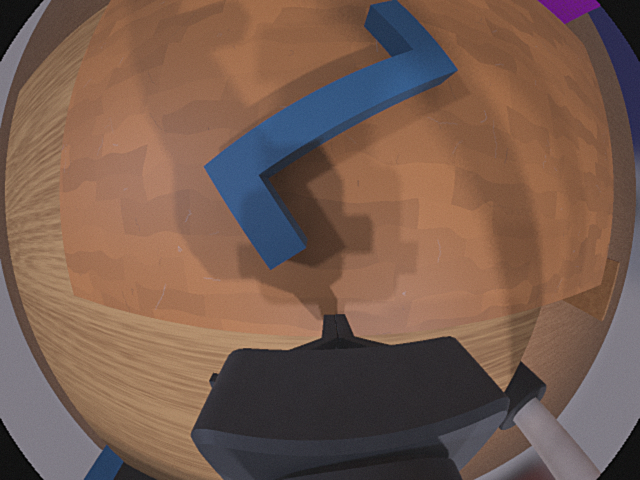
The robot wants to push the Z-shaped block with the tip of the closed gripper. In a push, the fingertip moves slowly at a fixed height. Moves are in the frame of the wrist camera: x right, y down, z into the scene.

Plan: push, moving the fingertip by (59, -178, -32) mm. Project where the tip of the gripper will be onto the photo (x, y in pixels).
(425, 40)

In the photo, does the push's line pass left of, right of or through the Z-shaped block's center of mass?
Right of it

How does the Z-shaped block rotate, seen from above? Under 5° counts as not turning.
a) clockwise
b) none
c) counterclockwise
c

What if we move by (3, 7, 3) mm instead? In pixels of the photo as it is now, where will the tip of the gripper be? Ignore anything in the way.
(338, 333)
